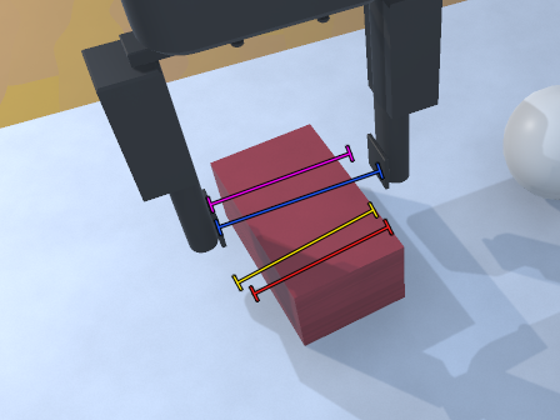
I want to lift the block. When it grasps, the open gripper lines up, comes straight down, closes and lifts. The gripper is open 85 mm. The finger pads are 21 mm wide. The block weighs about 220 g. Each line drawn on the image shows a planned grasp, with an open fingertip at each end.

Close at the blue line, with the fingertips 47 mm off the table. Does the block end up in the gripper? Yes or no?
No
